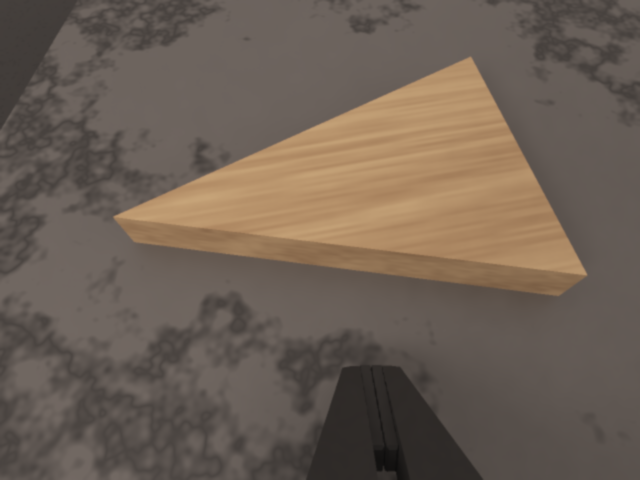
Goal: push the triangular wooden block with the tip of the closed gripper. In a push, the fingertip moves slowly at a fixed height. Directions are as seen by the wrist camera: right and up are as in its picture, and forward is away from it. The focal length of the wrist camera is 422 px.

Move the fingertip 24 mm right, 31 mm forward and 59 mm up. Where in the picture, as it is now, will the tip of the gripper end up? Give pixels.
(441, 133)

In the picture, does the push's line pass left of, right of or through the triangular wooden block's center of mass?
Right of it

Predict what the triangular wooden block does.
It slides, and turns counterclockwise by about 35° (seen from above).

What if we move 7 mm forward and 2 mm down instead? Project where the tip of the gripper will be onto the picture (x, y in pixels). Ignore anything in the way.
(366, 372)
